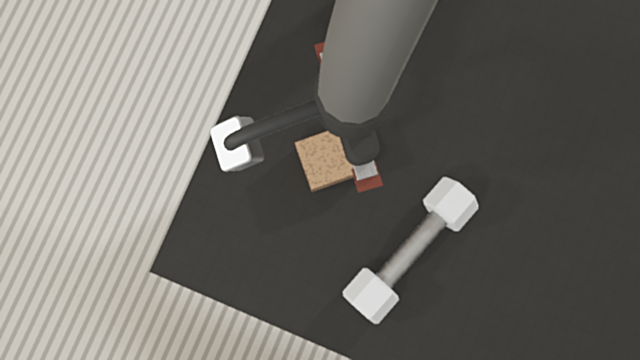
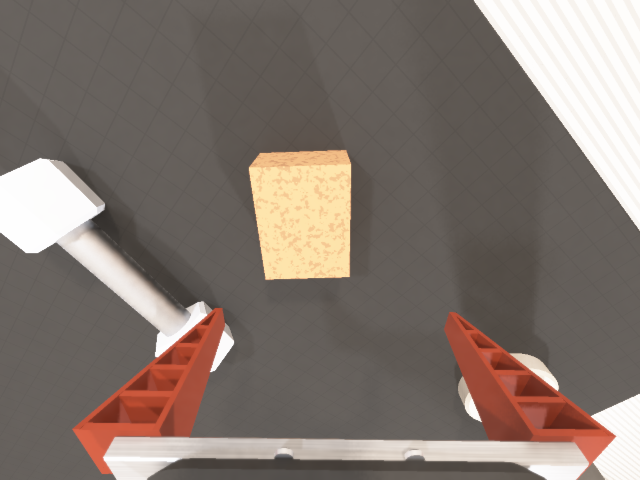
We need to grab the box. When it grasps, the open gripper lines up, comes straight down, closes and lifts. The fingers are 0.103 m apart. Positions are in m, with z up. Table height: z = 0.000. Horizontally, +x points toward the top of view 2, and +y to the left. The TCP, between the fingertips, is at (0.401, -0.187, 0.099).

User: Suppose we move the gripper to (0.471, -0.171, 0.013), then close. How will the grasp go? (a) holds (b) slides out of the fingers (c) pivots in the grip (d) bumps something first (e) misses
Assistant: e

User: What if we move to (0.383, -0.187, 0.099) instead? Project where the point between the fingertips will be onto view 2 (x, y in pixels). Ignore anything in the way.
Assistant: (334, 346)

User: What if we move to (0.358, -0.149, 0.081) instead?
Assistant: (266, 350)
